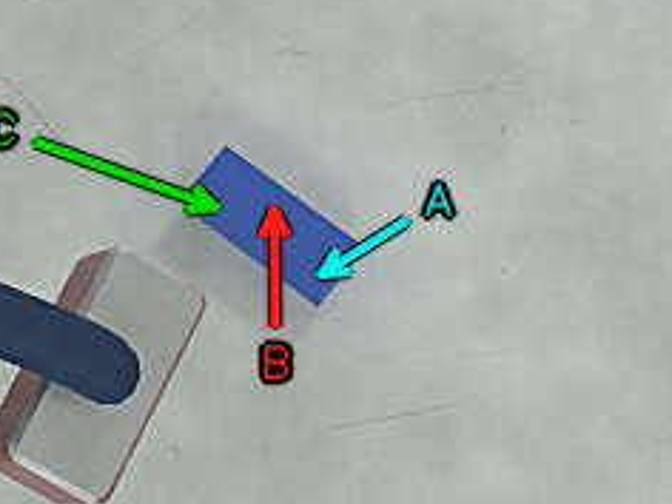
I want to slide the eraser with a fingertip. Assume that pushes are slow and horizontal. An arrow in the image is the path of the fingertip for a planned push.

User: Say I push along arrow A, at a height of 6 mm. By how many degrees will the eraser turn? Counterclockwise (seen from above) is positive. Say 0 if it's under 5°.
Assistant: -26
